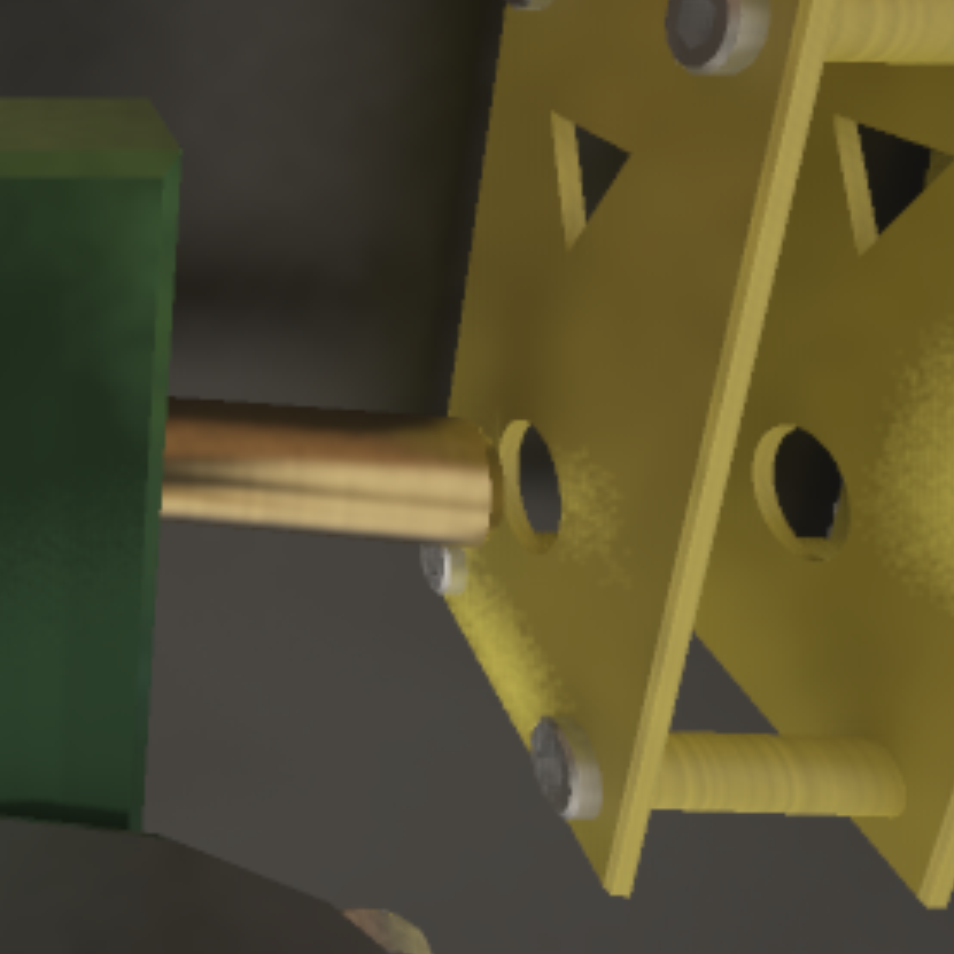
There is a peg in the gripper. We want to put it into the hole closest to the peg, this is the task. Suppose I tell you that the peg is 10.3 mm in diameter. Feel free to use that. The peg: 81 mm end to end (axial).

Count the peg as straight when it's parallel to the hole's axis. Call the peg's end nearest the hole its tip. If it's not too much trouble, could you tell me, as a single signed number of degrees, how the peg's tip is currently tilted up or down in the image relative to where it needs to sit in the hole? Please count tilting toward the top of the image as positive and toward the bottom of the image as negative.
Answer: -3°
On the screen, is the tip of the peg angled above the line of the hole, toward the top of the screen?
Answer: No
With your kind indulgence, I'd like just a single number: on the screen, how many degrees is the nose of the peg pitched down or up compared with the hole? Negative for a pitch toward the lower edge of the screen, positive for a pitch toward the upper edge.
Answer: -3°
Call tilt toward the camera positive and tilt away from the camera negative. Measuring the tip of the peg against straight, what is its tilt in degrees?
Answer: +6°
